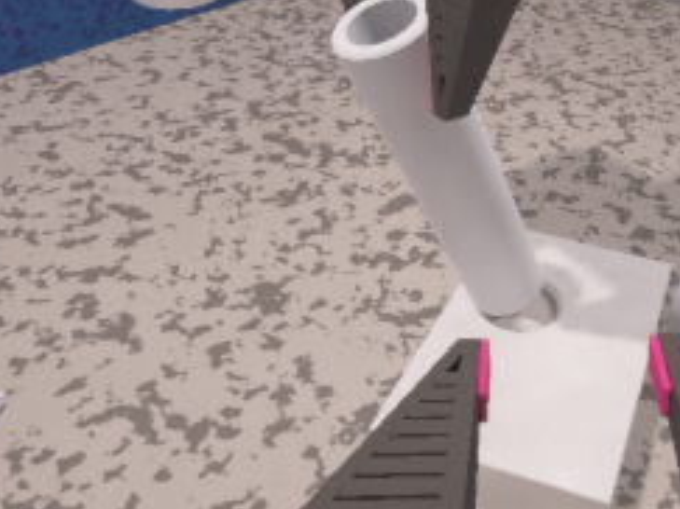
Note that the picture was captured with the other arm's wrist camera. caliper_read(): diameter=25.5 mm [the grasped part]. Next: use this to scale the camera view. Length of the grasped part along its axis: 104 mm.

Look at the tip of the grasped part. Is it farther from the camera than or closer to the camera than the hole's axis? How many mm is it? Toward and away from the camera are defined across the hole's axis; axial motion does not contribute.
Farther, 1.2 mm

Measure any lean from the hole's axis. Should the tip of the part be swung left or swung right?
It should be swung left.

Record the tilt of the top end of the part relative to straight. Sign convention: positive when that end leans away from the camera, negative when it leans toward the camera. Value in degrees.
-15.4°

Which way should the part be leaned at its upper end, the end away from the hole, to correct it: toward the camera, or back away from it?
Back away from it

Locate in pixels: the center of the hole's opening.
(519,301)

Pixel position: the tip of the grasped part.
(505,283)

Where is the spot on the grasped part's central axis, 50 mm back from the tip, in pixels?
(457,182)

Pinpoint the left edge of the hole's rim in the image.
(480,298)

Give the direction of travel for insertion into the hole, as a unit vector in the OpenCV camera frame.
[-0.06, 0.80, 0.60]

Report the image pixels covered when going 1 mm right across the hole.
3.0

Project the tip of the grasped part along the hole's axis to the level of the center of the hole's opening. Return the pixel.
(504,298)
